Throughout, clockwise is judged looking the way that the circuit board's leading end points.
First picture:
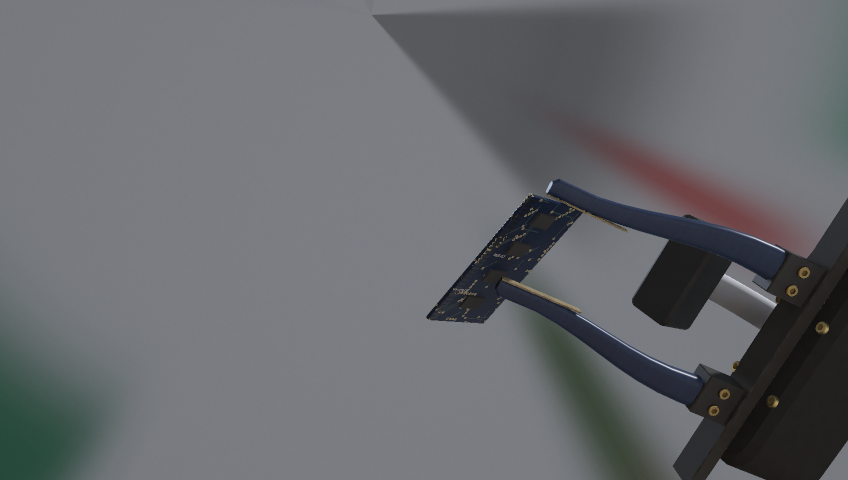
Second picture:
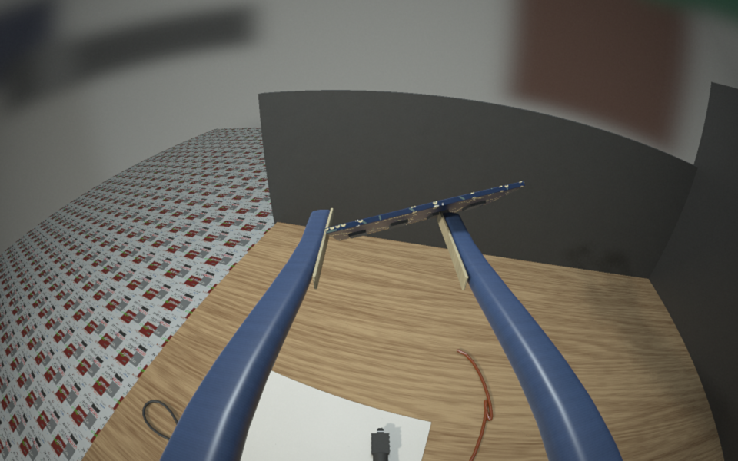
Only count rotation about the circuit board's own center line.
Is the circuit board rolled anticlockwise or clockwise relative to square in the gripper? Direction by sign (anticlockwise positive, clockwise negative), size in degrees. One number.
+15
